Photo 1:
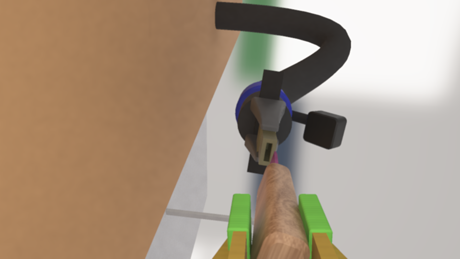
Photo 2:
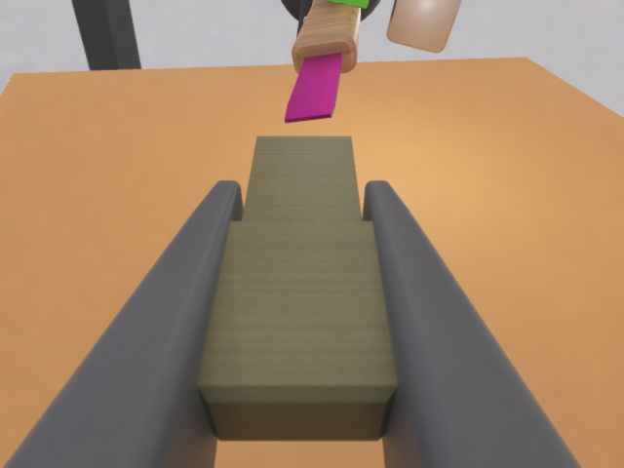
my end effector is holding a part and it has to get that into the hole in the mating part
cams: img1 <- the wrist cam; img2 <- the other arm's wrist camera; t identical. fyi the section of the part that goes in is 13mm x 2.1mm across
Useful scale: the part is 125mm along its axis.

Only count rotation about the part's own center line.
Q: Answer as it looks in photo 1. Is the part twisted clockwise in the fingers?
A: yes
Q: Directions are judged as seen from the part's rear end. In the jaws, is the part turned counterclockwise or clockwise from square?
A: clockwise
